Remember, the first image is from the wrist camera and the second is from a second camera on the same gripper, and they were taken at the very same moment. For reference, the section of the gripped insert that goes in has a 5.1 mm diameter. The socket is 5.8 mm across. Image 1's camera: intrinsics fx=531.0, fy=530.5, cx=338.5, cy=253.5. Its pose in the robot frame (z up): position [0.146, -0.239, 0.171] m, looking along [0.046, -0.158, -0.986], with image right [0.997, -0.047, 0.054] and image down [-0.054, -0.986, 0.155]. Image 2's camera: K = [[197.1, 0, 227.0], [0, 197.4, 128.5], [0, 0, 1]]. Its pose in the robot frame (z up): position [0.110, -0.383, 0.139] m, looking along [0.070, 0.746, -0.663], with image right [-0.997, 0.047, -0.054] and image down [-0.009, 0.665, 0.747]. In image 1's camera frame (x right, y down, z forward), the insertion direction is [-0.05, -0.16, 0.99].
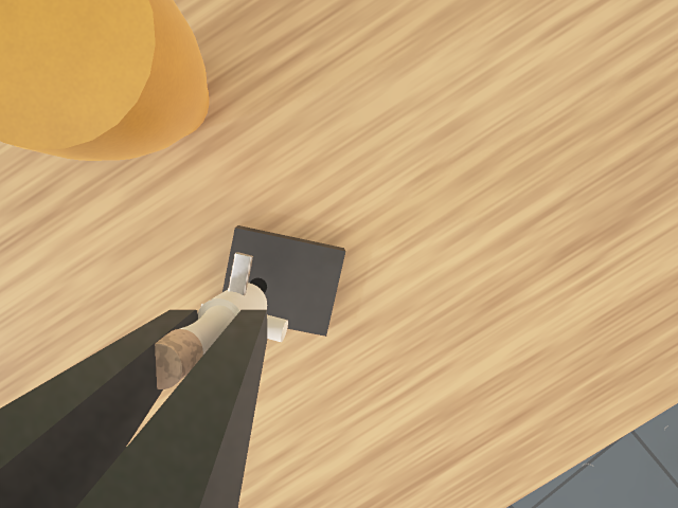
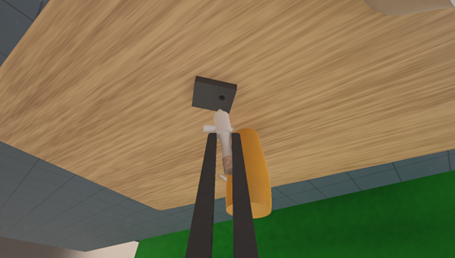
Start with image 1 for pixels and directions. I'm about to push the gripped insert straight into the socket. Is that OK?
Not yet. Tilt the gripped insert's tail end 11.8 degrees to the right, pivoting on its tip. Then slide it straight in.
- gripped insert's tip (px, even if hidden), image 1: [253, 298]
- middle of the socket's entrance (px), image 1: [257, 286]
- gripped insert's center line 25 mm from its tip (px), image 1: [220, 322]
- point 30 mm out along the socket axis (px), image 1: [246, 312]
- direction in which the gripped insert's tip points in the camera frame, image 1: [0.15, -0.14, 0.98]
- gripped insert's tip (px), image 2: [219, 110]
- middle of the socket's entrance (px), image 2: [221, 97]
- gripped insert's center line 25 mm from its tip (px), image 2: [224, 134]
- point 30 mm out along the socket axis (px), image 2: [218, 123]
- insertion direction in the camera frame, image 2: [0.05, -0.75, 0.66]
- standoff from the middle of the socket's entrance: 15.9 mm
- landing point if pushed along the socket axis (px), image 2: [221, 98]
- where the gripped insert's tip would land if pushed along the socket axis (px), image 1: [258, 286]
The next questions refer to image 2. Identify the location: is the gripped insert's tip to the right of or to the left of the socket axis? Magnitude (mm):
0.3 mm left
